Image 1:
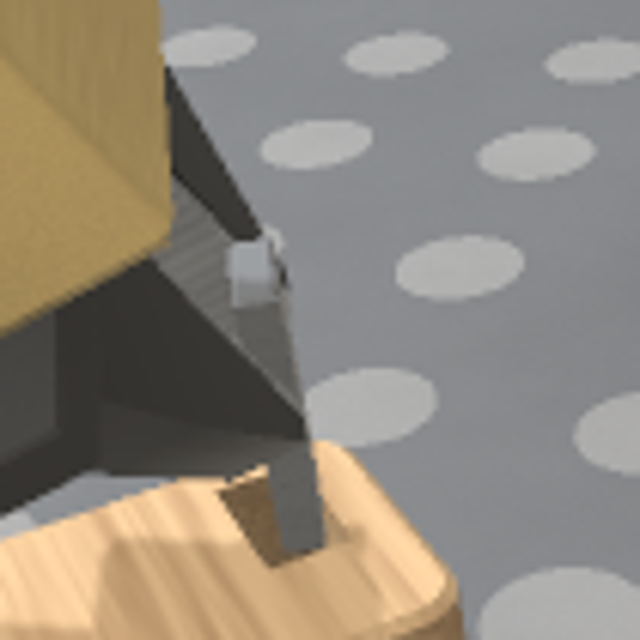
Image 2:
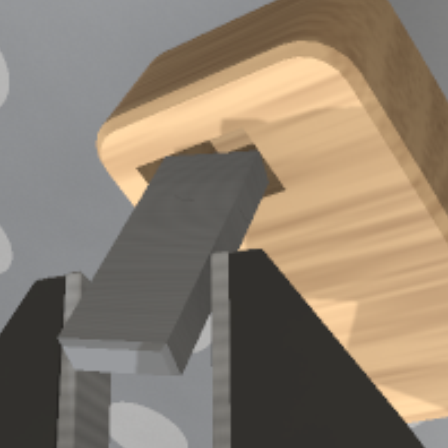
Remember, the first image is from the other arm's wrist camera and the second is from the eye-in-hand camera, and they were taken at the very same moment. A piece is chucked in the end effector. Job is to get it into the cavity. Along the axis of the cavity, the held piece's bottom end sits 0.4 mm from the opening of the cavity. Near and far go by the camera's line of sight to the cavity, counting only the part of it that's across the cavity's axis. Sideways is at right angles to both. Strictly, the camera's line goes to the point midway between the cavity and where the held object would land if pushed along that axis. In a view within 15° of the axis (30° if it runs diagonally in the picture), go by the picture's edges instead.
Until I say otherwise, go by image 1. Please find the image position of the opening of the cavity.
[282, 514]
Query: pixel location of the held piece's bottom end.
[303, 519]
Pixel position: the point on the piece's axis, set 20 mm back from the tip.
[276, 389]
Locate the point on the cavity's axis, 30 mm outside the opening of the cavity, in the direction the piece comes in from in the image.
[241, 310]
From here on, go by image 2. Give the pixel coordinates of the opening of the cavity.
[208, 178]
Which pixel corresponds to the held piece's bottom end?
[218, 166]
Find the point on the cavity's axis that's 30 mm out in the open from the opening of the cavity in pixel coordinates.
[120, 327]
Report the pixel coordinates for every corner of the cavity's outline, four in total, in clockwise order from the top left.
[135, 167], [242, 127], [286, 190], [178, 224]
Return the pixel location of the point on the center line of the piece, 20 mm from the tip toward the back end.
[168, 261]
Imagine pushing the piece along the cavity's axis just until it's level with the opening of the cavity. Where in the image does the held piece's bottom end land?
[219, 164]
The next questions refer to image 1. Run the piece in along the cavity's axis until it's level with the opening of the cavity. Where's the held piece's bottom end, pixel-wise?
[303, 522]
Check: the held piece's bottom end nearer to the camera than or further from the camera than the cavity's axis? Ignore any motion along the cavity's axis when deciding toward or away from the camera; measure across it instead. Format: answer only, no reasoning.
Nearer
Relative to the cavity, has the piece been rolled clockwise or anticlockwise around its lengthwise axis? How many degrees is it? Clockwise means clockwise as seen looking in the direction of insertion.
18° clockwise
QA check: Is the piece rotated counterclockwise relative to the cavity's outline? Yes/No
No
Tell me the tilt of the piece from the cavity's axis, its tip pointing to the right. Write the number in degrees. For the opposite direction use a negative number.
0
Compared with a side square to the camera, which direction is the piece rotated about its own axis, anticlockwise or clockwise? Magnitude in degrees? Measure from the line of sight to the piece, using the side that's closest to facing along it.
3° clockwise
